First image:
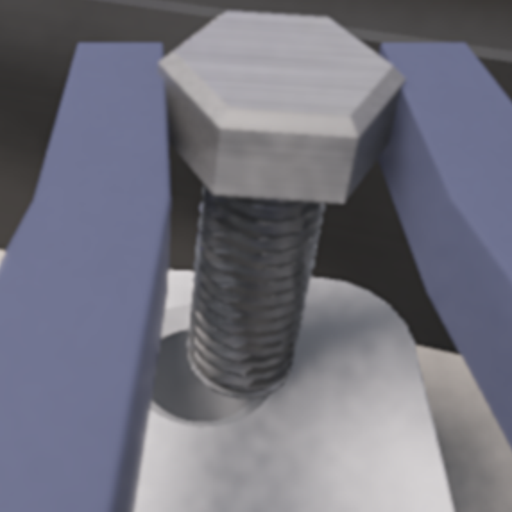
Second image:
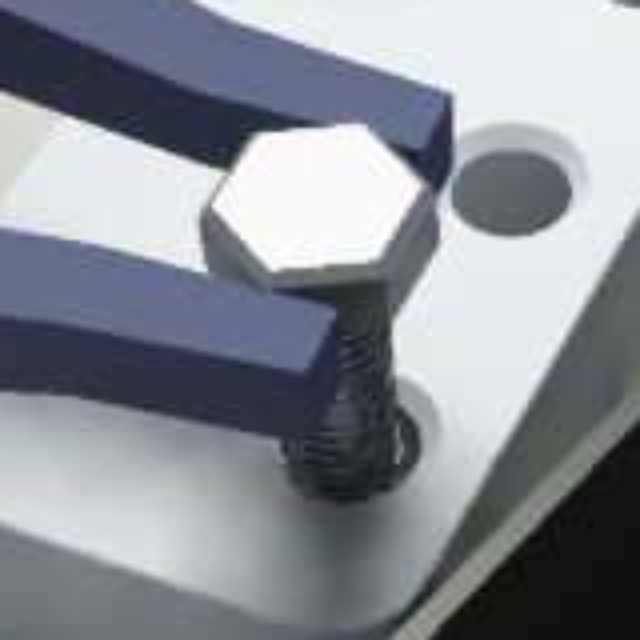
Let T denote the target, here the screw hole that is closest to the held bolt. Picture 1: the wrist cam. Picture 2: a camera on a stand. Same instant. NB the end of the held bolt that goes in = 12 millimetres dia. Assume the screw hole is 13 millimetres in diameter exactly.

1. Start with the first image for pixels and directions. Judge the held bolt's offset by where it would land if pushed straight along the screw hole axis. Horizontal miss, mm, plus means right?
4 mm
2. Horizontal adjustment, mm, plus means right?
-4 mm
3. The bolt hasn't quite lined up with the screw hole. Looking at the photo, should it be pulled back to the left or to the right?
It should be pulled back to the left.
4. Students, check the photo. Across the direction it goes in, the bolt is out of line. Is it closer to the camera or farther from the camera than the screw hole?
Farther
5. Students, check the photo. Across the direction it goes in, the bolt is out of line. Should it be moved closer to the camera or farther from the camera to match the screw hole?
Closer
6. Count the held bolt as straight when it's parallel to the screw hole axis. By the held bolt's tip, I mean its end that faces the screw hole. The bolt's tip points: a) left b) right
a
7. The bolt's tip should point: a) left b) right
b
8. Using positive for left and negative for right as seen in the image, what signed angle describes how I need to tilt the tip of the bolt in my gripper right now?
-2°
